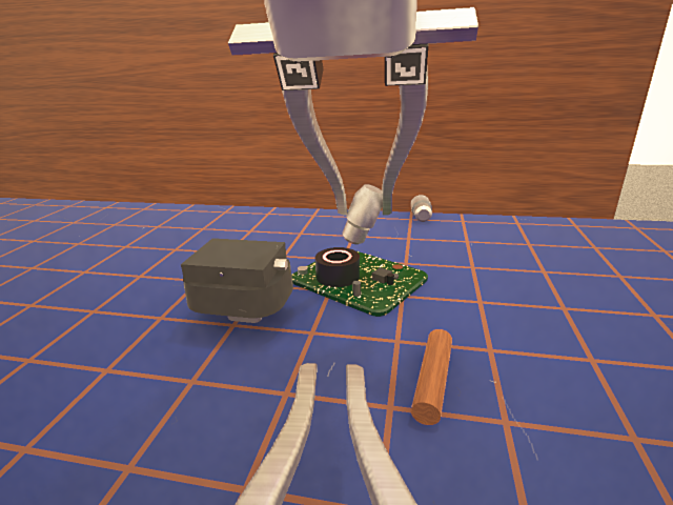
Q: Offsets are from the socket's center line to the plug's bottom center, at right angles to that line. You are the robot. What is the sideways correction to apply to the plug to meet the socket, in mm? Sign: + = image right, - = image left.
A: -10 mm

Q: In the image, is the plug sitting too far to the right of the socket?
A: Yes

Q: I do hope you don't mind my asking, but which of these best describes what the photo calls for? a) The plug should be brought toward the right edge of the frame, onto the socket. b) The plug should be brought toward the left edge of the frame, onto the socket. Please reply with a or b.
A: b

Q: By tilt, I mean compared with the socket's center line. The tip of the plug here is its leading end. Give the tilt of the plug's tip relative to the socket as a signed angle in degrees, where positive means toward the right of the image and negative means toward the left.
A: -22°

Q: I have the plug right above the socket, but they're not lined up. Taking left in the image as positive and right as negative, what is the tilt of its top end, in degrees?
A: -22°
